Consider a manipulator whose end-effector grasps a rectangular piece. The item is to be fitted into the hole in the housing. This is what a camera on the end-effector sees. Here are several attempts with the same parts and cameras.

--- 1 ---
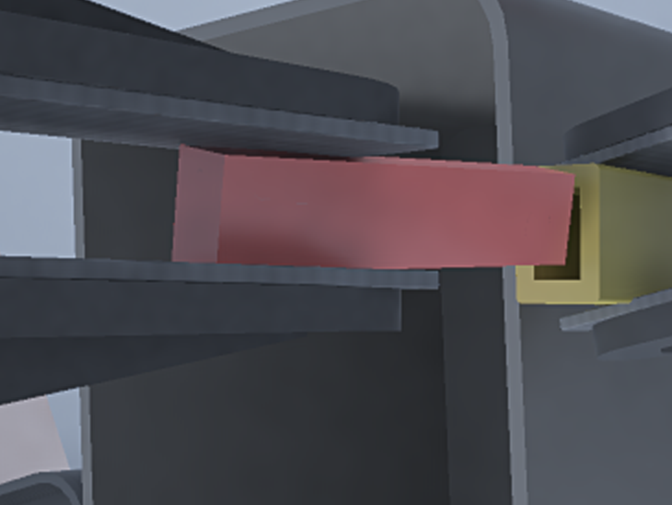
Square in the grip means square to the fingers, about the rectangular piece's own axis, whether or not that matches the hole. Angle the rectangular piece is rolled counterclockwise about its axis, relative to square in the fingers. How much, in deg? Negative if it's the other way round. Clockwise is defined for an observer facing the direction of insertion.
-12
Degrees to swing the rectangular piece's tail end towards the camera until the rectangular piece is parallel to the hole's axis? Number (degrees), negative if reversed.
5
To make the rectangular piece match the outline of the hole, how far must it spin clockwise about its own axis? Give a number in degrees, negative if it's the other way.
-11
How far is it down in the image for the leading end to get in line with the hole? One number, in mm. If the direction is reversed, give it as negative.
2.1
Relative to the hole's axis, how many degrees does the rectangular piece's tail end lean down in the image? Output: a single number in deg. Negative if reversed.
4
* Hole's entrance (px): (557, 234)
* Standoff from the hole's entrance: 1.4 mm

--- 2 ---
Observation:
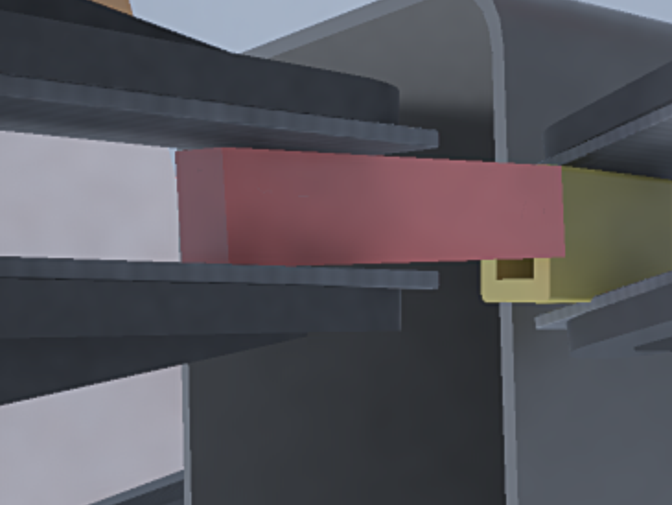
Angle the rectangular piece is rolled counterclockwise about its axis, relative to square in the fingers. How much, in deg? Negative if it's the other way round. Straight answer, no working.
0
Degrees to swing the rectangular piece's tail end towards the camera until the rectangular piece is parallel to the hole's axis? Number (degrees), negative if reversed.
-7
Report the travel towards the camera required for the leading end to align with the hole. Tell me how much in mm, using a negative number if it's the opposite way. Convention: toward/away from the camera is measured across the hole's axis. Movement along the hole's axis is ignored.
-5.2
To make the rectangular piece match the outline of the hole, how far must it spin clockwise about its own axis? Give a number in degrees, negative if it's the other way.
0
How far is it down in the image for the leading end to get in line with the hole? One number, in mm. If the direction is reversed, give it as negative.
2.6
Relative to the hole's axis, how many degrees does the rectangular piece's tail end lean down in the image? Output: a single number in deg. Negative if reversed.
3
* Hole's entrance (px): (515, 234)
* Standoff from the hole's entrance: 0.8 mm

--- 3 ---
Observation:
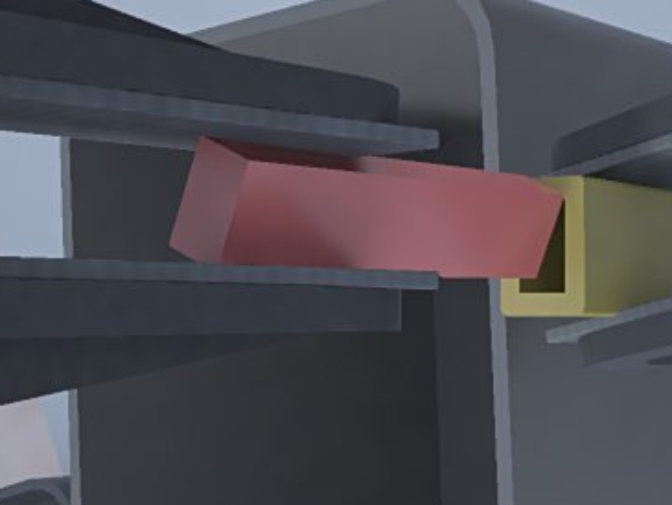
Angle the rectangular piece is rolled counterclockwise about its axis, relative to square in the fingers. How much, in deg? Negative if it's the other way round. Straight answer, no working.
-24
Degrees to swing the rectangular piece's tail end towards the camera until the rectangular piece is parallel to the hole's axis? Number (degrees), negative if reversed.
0
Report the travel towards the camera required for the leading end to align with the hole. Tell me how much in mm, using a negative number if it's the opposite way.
1.7
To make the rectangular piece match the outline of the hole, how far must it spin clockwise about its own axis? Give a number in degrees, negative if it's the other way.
-24
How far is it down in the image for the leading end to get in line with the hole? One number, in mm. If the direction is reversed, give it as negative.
2.1
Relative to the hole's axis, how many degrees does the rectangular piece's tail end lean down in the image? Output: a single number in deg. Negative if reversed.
1
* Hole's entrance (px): (541, 246)
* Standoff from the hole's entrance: 0.3 mm

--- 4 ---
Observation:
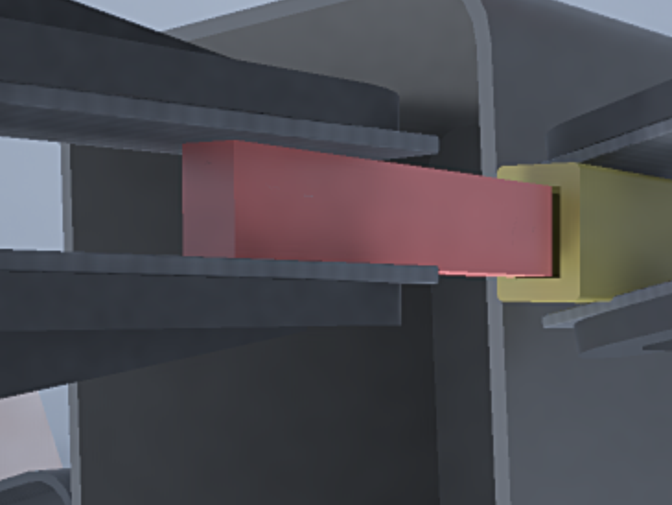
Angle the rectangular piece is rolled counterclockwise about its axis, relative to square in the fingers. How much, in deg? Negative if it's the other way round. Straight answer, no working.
0
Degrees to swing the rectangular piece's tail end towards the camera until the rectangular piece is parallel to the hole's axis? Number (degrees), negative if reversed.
0
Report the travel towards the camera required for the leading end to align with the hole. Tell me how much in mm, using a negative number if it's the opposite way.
0.0
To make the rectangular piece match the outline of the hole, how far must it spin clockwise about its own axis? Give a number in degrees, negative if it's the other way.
0
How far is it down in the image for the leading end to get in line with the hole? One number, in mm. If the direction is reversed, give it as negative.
0.0
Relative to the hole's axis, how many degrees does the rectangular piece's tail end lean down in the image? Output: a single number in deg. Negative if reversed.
0
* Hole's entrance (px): (537, 232)
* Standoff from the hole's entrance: 1.5 mm

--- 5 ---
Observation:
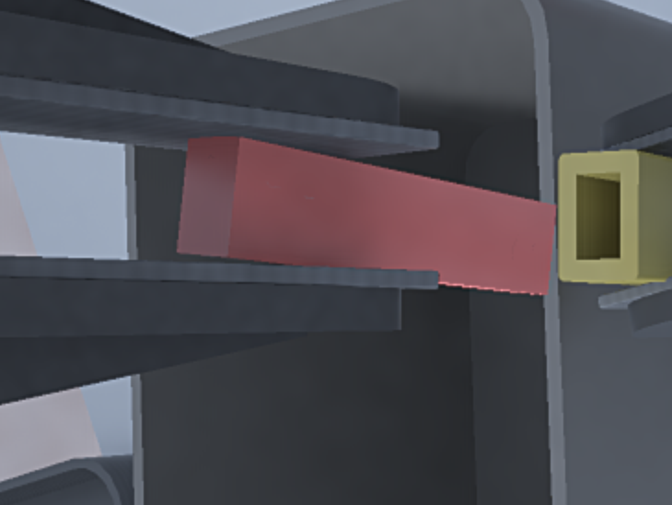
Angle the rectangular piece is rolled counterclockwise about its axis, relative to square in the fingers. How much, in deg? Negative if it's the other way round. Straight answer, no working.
-5
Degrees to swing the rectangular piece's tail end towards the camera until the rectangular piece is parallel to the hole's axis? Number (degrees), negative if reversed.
1
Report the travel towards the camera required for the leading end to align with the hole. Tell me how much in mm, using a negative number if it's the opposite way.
0.0
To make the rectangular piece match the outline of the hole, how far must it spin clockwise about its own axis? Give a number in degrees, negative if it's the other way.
-5
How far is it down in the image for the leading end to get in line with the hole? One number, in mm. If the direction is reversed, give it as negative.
-4.6
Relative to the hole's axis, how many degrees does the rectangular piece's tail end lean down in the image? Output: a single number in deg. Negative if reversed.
-3
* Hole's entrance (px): (598, 216)
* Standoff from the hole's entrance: 12.2 mm

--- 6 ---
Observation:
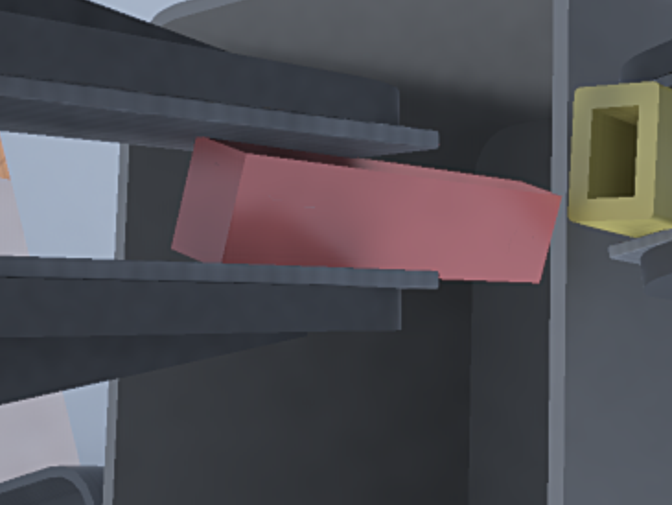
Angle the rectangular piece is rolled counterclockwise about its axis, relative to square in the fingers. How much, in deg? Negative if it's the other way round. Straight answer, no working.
-18
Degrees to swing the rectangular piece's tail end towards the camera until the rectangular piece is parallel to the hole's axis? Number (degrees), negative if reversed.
-2
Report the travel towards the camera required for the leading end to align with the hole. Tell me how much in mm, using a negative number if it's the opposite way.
5.8
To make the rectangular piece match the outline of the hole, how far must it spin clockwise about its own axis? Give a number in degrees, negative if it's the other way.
-18
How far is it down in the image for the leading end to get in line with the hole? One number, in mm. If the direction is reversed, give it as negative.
-11.2
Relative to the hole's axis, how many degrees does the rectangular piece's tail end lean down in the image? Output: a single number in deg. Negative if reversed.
5
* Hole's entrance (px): (613, 152)
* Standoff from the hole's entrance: 3.1 mm
